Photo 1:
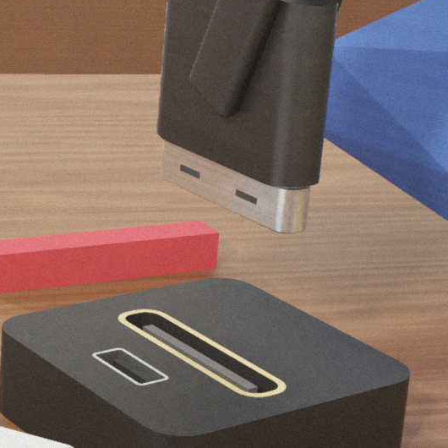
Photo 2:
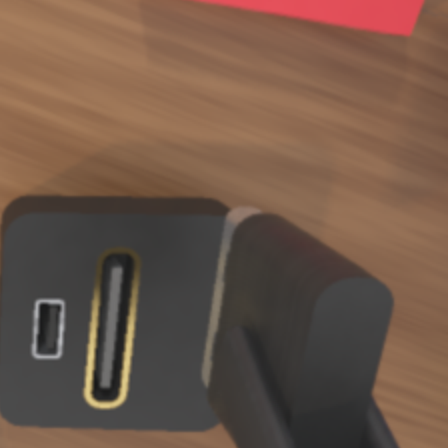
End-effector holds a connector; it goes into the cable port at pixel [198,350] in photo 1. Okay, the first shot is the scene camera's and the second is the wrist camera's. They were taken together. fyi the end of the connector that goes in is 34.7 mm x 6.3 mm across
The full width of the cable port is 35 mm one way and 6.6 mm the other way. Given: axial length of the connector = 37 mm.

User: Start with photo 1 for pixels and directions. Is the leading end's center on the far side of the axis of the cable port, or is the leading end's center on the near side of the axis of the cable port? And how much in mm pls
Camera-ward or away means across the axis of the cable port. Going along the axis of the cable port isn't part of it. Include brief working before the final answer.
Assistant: Photo 1: leading end at (230, 202), cable port at (198, 350)
Photo 2: leading end at (230, 300), cable port at (111, 330)
Let g be the gap along the axis, d the offset away from photo 1's camera, and s the offset to the right in photo 1
s ≈ 3.1 mm
In photo 1 it looks 25.2 mm out along the axis: 0.92 g + 0.39 d = 25.2
In photo 2 it looks 21.2 mm across the axis (right is positive): 0.91 d + 0.41 s = 21.2
Solving: g = 18.1 mm, d = 21.9 mm
Final answer: far side, 21.9 mm
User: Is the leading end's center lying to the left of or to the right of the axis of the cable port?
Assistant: right
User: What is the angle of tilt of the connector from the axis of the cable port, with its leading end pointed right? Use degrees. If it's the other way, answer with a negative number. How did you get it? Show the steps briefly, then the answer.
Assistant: Leading end at (230, 202)
10 mm back along its center line: (235, 145)
If it were straight, that would be at (235, 145)
The difference has a component of 0.5 px right
At about 6.03 px/mm, that's 0.5 / 6.03 = 0.1 mm
Its back end leans asin(0.1 / 10) = 1° that way, so its leading end points left
Final answer: -1
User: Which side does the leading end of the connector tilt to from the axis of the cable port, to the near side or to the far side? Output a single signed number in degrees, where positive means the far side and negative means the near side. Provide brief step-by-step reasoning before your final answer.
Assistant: If it were straight, the connector would be seen about 72° from end-on
It's seen about 73° from end-on
Its back end leans 73 - 72 = 1° to the far side, so its leading end points to the near side
Final answer: -1
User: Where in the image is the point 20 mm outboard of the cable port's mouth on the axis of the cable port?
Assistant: (208, 232)
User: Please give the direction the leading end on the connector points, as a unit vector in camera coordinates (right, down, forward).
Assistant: [-0.08, 0.95, 0.31]
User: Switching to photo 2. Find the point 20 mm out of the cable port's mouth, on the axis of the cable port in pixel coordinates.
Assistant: (132, 376)
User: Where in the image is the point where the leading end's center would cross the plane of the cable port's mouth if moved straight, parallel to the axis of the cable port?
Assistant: (199, 266)
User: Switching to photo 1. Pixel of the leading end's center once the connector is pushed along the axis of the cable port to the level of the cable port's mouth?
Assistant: (221, 302)
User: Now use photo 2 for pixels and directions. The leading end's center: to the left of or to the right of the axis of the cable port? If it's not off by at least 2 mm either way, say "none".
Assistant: right
